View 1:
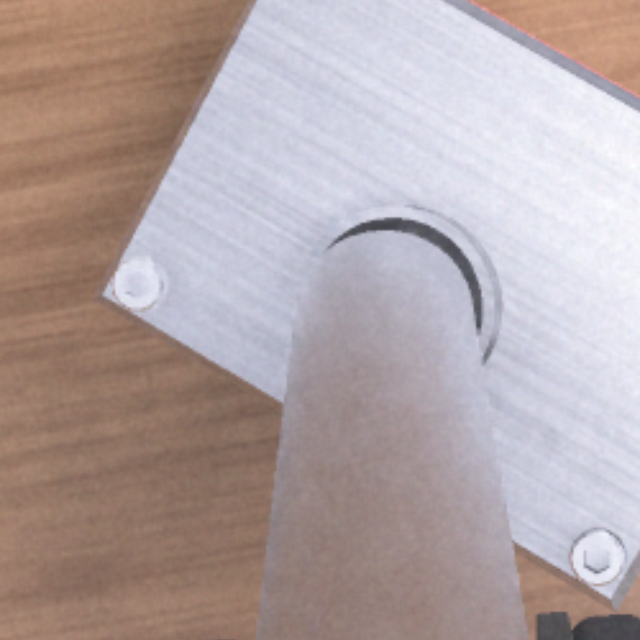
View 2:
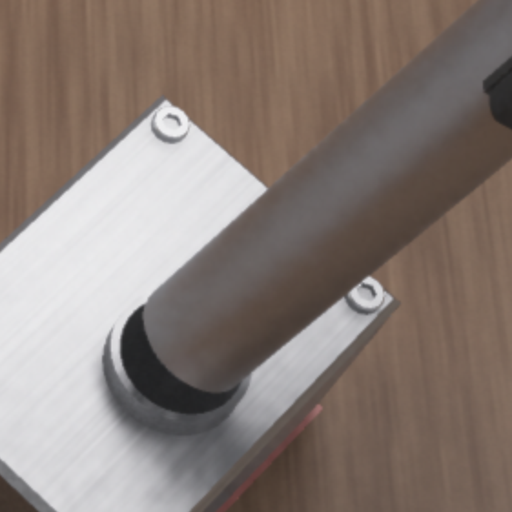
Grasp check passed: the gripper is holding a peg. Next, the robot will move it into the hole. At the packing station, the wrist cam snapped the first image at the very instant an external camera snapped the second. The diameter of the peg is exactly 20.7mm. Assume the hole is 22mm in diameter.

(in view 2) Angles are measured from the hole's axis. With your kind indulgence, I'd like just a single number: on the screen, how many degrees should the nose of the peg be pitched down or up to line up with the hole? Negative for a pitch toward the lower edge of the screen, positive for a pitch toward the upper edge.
+9°
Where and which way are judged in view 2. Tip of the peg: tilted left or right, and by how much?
Left by 20°
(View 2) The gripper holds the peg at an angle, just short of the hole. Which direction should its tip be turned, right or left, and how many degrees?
Right, 20 degrees
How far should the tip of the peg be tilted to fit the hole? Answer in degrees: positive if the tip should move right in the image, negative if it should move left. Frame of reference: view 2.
+20°
